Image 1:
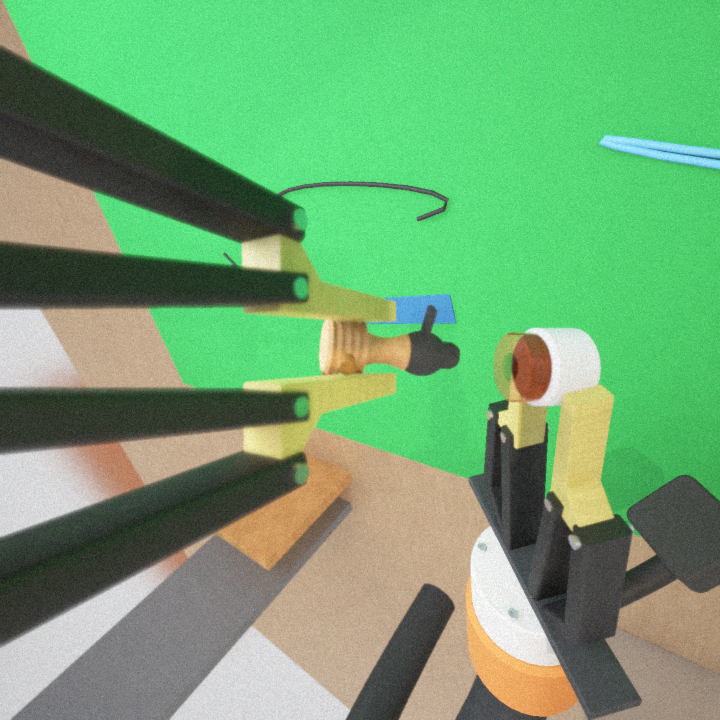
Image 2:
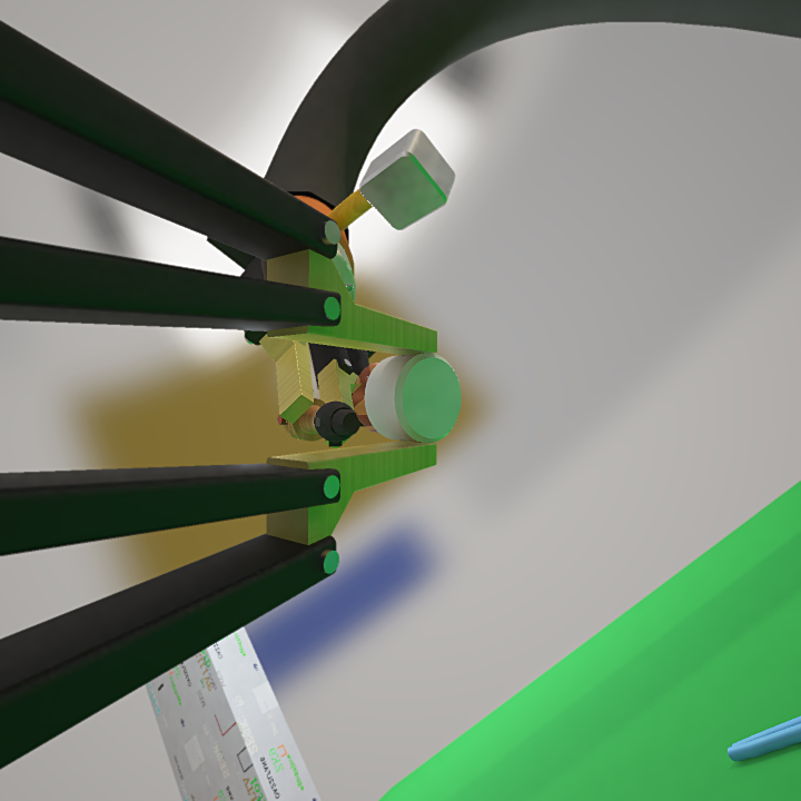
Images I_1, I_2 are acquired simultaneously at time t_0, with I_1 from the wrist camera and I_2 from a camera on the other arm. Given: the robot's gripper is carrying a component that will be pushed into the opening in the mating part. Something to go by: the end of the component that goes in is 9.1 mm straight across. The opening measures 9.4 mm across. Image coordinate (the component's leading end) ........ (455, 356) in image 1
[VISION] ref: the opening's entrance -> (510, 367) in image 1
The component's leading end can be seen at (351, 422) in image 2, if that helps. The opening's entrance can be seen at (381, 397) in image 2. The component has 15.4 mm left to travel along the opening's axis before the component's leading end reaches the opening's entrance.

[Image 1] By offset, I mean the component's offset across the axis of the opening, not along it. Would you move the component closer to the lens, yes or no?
Yes
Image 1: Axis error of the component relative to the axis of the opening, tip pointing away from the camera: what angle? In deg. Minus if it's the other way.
2
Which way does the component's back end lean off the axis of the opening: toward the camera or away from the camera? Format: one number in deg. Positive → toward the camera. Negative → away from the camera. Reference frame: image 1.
2
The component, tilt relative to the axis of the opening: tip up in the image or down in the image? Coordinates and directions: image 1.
down
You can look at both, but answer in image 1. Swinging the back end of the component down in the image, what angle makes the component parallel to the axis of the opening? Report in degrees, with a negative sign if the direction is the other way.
5
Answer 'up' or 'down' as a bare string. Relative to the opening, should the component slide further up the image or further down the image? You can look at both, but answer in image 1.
down
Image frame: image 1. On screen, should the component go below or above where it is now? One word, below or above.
below
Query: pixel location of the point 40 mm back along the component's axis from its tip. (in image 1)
(338, 346)
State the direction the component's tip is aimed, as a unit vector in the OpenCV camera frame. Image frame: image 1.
[0.97, 0.07, 0.24]
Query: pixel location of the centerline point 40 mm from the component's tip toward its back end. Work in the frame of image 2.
(305, 419)
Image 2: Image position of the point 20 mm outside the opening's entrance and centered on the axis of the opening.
(346, 397)
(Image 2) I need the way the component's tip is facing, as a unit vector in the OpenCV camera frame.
[0.56, 0.00, -0.83]
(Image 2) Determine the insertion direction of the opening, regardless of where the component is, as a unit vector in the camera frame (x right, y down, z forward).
[0.63, 0.01, -0.77]
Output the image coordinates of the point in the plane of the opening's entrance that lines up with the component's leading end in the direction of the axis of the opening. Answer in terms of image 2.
(378, 425)
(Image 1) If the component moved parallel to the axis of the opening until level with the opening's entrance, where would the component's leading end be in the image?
(497, 355)
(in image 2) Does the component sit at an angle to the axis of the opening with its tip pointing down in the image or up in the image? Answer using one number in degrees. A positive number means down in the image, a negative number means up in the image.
0
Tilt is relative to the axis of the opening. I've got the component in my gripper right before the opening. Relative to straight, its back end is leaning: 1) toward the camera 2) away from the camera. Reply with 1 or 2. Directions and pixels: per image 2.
2
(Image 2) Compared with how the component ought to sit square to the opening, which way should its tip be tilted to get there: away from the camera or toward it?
Away from the camera
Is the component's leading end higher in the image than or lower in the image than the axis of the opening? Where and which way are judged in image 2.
lower
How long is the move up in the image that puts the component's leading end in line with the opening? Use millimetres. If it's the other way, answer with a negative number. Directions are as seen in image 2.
9
